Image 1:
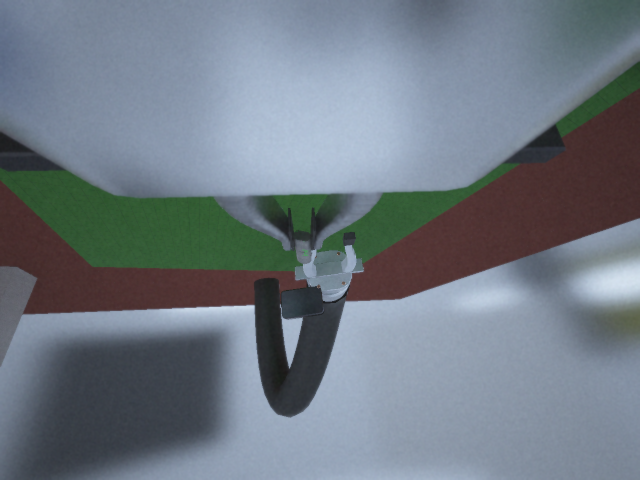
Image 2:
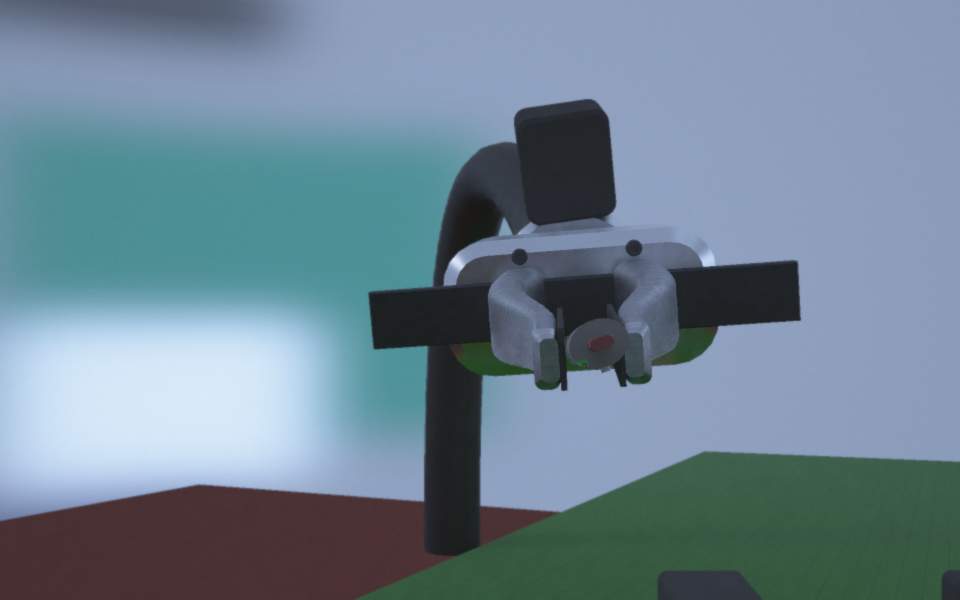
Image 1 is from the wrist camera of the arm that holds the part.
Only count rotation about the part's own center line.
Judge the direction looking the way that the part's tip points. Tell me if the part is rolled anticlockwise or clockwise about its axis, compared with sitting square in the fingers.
clockwise
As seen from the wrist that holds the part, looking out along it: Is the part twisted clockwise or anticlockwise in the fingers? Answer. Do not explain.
clockwise
